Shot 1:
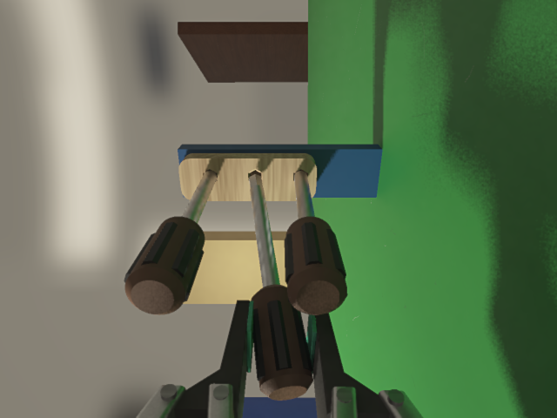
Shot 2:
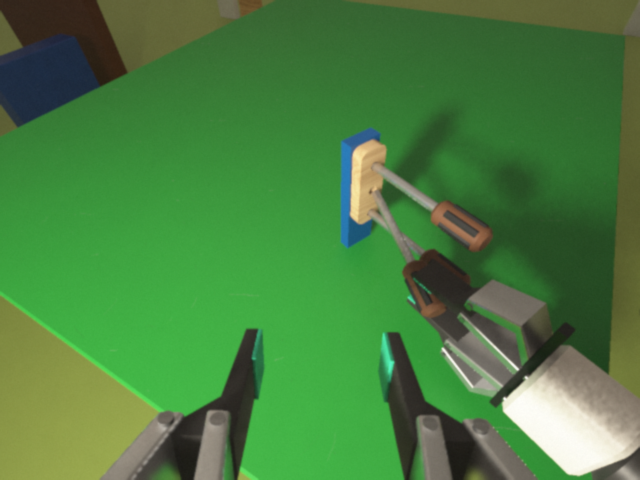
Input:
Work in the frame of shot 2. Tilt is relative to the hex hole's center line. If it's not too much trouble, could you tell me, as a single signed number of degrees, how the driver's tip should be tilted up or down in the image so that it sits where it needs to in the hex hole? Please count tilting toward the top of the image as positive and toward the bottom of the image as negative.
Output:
-20°
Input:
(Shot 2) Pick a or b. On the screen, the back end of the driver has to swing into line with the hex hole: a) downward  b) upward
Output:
b
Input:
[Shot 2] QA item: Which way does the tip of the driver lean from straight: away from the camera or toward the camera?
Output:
The tip leans 6° away from the camera.
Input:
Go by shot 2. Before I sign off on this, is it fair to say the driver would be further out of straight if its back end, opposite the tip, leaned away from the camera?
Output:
No
